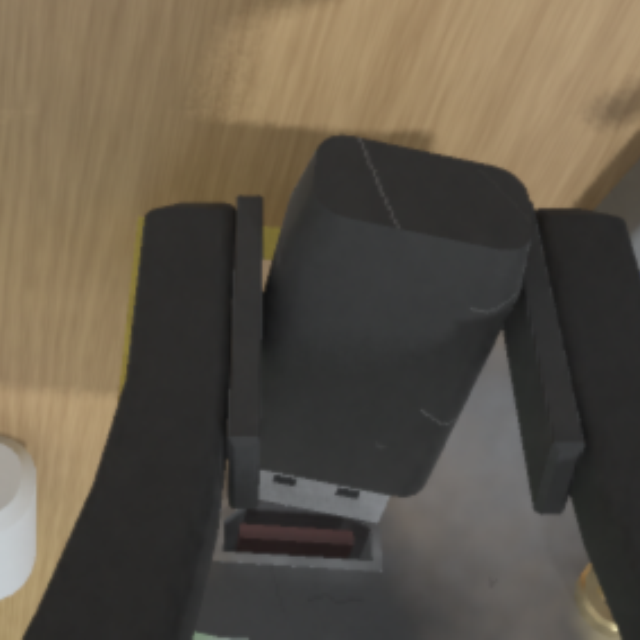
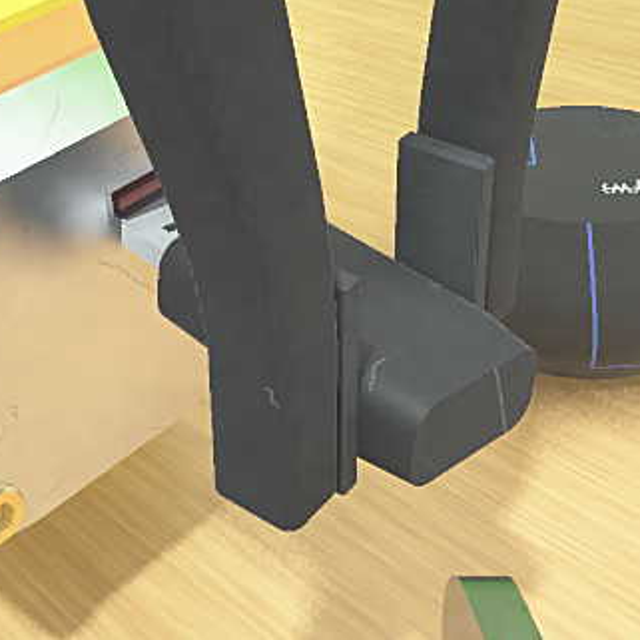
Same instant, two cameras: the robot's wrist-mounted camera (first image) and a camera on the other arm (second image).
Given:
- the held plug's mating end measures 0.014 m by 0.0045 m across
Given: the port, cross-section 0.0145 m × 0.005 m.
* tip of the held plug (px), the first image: x=308, y=489
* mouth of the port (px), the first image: x=297, y=530
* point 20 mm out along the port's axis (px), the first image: x=327, y=432
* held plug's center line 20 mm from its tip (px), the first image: x=355, y=368
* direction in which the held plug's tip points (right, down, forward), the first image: [-0.18, 0.77, 0.61]
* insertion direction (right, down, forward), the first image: [-0.11, 0.71, 0.70]
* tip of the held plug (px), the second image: x=169, y=219
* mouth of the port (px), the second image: x=161, y=185
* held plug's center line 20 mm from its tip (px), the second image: x=294, y=300
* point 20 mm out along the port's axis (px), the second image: x=295, y=239
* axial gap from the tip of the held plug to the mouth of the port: 2 mm
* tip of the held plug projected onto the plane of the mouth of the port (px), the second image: x=159, y=215
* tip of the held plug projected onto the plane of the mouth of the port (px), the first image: x=306, y=496
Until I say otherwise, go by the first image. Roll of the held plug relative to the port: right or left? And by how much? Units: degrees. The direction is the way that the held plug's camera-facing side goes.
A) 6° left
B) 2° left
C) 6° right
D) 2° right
A
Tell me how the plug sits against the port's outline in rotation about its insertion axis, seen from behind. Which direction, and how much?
Clockwise, 6 degrees
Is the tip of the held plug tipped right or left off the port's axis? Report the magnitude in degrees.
left, 2°
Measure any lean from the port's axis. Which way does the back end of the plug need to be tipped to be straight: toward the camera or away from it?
The back end needs to be tipped toward the camera.
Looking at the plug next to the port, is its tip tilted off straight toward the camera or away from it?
Its tip is tilted off toward the camera.
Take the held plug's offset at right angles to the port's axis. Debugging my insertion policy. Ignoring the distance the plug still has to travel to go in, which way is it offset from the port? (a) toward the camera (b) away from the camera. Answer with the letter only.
b
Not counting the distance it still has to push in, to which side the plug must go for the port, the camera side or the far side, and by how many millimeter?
To the camera side, 4 mm.
